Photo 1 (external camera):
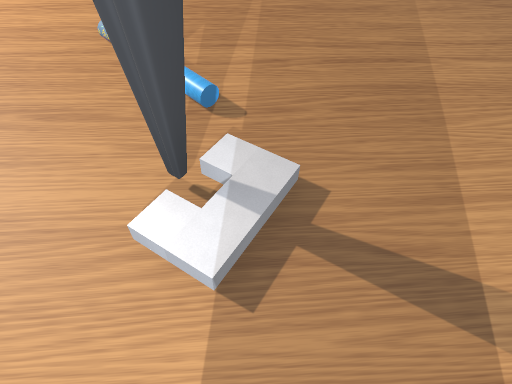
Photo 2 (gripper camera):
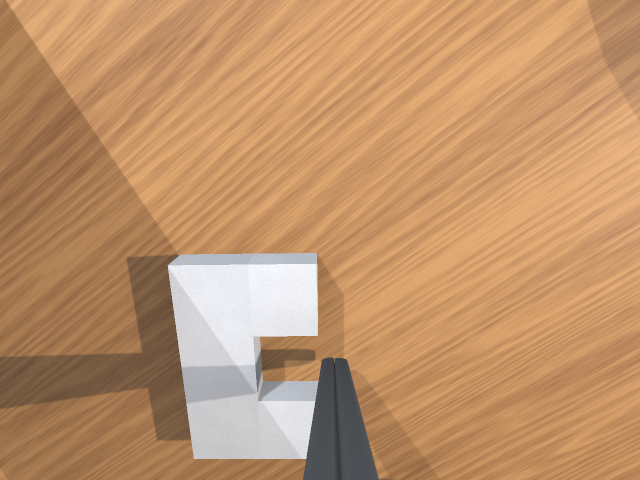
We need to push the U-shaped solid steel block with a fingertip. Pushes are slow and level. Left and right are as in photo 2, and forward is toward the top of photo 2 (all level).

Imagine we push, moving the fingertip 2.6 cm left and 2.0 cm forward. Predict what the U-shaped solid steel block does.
It slides, and turns counterclockwise by about 20° (seen from above).

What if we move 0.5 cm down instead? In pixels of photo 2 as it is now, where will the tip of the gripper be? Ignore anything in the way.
(334, 356)
